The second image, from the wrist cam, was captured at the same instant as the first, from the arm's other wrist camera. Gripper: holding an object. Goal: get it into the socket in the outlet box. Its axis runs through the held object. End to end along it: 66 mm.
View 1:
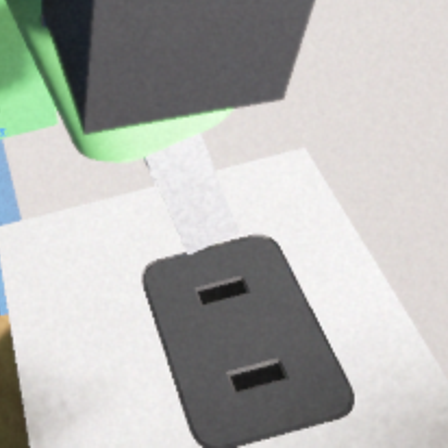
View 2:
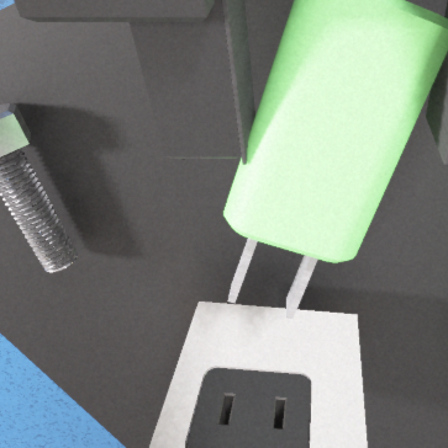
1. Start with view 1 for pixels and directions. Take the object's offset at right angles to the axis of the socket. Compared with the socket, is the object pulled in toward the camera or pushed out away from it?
Pulled in
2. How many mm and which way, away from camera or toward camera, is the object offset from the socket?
1.4 mm toward the camera.
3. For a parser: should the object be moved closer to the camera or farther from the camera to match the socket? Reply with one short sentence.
It should be moved farther from the camera.
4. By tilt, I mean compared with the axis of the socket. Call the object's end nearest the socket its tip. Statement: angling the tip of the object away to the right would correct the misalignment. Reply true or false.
false
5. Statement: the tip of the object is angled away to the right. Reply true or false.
true
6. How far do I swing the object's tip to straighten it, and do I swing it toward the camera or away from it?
10.8°, away from the camera
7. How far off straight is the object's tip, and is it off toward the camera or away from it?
10.8°, toward the camera
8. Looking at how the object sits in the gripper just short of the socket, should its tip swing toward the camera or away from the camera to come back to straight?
Its tip should swing 10.8° away from the camera.
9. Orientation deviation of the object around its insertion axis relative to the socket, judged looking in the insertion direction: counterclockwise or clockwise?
counterclockwise
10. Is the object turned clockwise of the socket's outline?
No.
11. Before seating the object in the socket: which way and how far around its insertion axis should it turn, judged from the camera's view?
clockwise 1.9°
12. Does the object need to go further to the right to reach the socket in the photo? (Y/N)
Y
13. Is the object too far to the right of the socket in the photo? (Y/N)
N
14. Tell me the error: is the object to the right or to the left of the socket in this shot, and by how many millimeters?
To the left, 5.0 millimeters
